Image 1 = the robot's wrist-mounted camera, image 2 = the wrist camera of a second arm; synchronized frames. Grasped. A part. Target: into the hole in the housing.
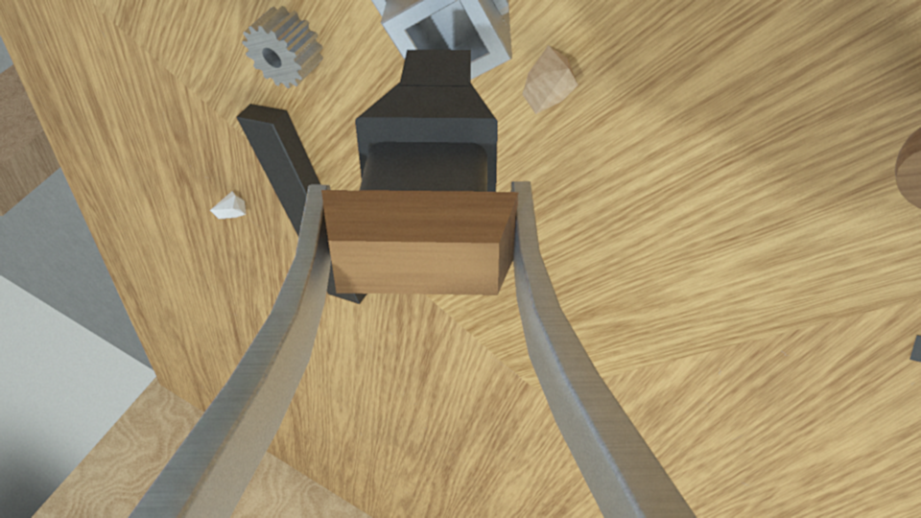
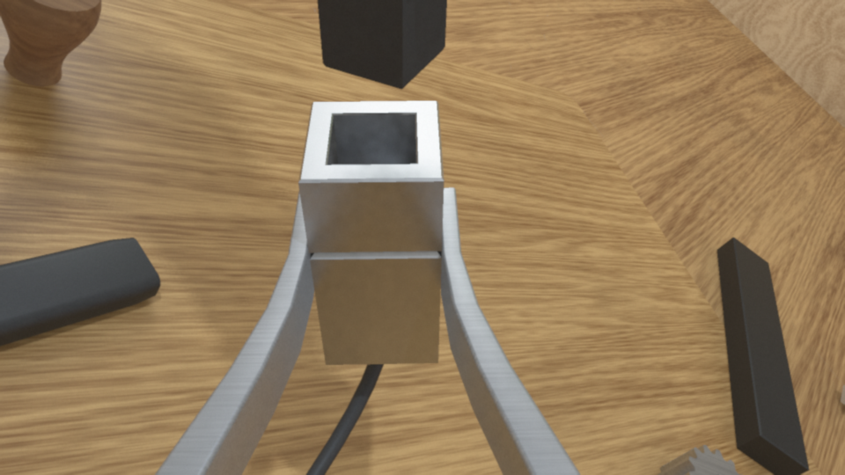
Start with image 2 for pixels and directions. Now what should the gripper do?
Roll the part 29.0 degrees counterclockwise, as seen from its rear end. Move the part 2 mm left and 2 mm toward the camera. Then guide it straight in.
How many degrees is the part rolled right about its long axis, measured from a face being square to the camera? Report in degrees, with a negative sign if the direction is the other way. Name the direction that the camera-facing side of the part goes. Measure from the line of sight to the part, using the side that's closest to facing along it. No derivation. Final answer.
-30.4
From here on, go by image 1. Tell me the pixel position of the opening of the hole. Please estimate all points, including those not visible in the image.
(447, 41)
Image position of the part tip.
(439, 77)
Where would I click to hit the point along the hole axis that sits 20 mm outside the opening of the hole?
(443, 81)
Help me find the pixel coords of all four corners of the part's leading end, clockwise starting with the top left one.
(408, 49), (469, 49), (469, 104), (411, 104)
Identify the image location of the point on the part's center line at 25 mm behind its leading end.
(432, 138)
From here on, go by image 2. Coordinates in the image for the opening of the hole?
(373, 137)
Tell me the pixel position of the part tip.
(385, 58)
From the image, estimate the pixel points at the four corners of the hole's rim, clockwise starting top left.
(333, 113), (415, 113), (416, 163), (327, 164)
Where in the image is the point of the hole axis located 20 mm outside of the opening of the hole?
(366, 16)
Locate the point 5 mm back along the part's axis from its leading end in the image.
(384, 26)
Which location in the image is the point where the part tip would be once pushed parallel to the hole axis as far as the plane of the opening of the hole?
(387, 130)
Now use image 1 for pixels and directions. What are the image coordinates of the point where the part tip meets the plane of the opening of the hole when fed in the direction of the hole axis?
(442, 53)
